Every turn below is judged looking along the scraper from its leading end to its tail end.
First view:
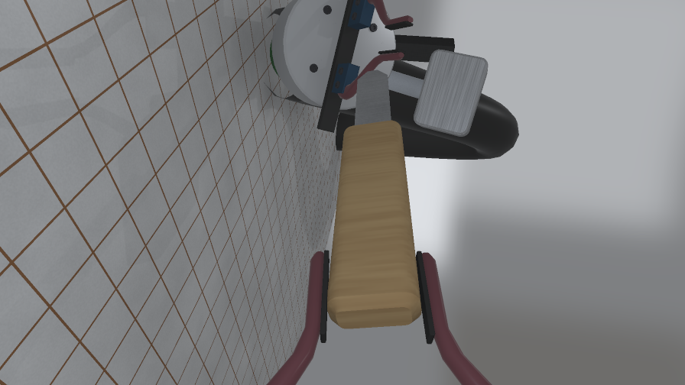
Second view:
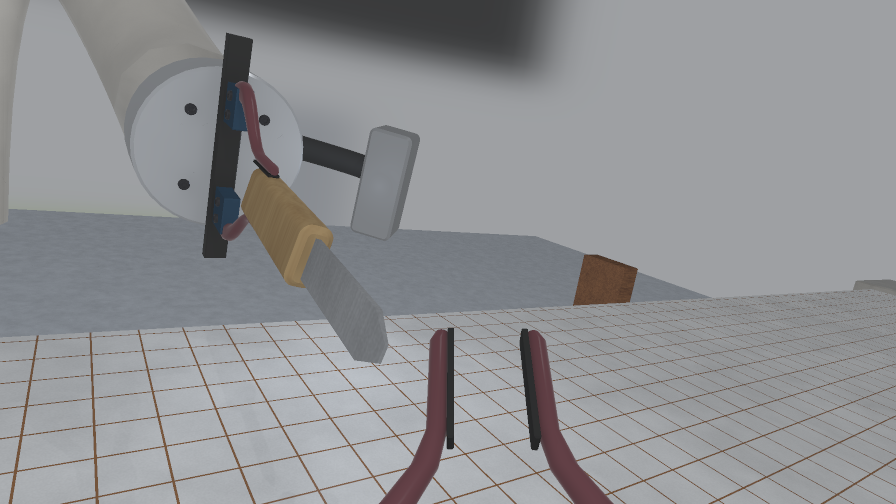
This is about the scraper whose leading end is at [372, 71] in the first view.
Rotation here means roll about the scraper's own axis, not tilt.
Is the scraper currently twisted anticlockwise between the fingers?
no
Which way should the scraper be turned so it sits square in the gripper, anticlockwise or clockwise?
anticlockwise
